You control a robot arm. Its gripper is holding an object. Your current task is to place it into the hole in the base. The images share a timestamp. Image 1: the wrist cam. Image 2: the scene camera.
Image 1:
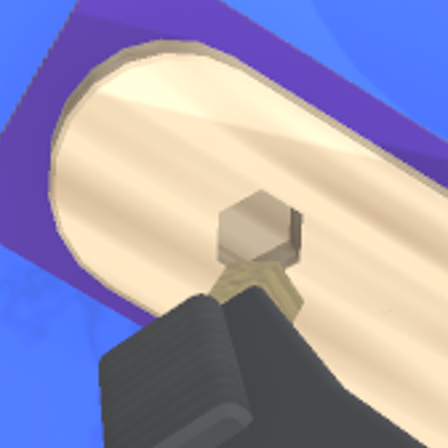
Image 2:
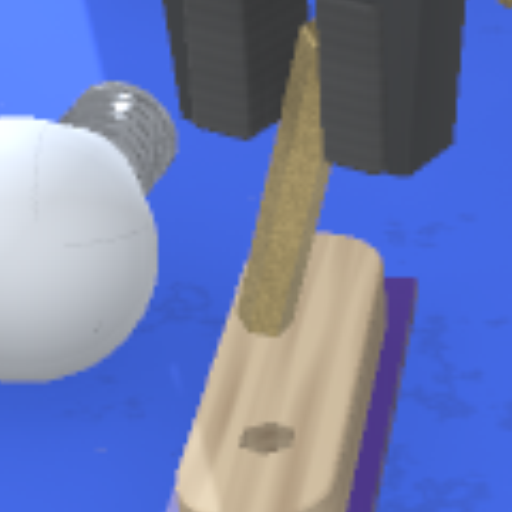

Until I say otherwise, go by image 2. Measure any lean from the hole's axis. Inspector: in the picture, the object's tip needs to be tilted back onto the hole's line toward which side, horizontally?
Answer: Right
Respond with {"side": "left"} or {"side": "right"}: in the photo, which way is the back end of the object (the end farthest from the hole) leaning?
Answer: {"side": "right"}
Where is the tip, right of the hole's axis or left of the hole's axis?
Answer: Right
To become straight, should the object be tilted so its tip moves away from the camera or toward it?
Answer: It should be tilted so its tip moves toward the camera.
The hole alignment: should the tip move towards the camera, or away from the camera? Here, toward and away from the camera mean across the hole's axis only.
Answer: Away
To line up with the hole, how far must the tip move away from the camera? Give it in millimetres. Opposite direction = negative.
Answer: 2
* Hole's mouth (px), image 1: [259, 237]
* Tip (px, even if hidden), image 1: [257, 298]
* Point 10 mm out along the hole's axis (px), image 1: [271, 265]
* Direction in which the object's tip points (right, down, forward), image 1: [0.28, -0.46, 0.84]
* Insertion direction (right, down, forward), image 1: [-0.02, -0.35, 0.94]
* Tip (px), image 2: [263, 320]
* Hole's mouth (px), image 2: [267, 438]
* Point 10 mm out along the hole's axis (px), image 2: [260, 372]
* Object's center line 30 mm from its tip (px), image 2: [308, 134]
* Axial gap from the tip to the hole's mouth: 18 mm
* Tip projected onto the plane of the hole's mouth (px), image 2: [276, 443]
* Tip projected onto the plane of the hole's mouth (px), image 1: [237, 243]
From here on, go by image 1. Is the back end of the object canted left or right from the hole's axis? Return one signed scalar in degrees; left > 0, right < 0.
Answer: 17.6
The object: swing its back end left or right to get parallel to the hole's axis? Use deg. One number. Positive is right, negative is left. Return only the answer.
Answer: 17.6
